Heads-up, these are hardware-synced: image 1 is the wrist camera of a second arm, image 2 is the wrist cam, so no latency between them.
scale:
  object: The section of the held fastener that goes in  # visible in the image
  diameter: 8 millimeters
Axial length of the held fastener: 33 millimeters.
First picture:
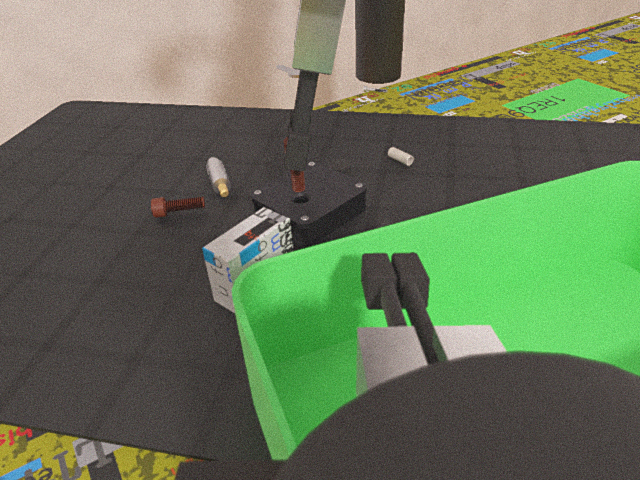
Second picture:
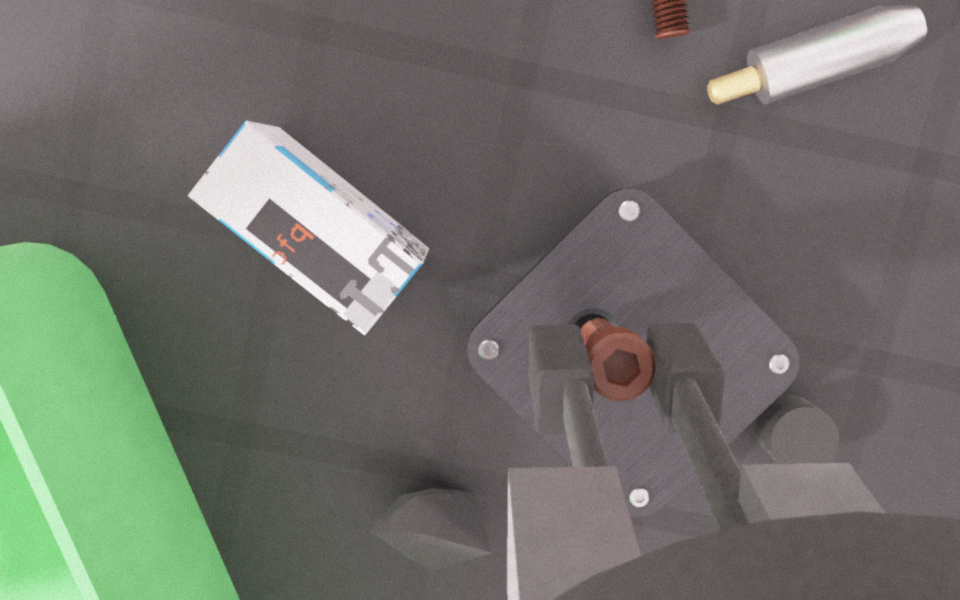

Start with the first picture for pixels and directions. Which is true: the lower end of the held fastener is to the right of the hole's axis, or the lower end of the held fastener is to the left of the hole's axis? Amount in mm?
left, 0.9 mm
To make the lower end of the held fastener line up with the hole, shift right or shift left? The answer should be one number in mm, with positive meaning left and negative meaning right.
-0.9
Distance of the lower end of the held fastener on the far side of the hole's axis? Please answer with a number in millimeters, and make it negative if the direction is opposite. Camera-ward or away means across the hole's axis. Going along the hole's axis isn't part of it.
0.1
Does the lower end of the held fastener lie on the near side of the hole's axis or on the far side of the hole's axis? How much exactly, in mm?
far side, 0.1 mm
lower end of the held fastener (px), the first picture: (298, 188)
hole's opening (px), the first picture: (300, 198)
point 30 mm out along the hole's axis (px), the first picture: (297, 154)
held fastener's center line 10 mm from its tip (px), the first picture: (297, 174)
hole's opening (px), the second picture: (593, 335)
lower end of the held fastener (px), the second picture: (597, 336)
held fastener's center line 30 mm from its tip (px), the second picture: (619, 364)
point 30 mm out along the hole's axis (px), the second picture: (613, 362)
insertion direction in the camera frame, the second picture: [-0.01, -0.13, 0.99]
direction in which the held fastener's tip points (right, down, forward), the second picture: [-0.01, -0.13, 0.99]
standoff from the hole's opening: 6.6 mm
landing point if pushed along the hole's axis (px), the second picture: (593, 331)
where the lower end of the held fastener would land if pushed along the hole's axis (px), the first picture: (299, 198)
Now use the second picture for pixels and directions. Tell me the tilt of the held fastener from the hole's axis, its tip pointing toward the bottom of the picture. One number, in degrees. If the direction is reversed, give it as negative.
0
